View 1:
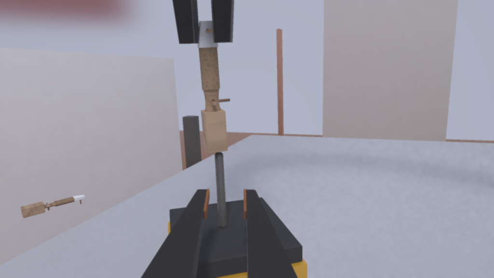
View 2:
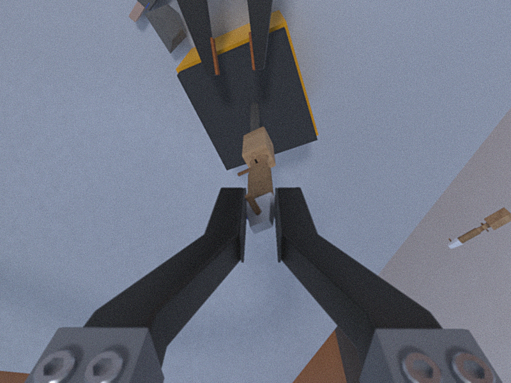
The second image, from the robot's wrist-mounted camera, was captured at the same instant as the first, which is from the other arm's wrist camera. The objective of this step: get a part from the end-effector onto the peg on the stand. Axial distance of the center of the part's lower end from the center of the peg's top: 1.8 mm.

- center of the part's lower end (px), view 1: [215, 149]
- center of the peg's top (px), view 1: [218, 152]
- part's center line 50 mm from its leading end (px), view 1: [209, 68]
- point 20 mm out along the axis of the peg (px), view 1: [216, 120]
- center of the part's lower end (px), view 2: [258, 140]
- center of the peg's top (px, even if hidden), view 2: [255, 139]
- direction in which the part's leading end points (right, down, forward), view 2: [0.00, -0.52, 0.85]
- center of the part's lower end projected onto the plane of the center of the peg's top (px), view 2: [258, 139]
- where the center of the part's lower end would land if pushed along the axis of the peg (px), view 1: [216, 152]

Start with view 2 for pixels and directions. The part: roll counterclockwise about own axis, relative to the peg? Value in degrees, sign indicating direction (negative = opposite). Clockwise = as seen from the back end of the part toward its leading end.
5

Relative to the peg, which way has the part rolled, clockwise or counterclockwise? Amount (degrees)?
counterclockwise, 5°

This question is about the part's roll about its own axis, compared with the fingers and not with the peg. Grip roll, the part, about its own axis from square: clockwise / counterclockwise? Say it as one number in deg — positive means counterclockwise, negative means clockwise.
25

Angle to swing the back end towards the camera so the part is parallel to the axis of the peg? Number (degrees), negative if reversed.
-5

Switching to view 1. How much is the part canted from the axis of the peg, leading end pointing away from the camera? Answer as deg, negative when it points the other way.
5
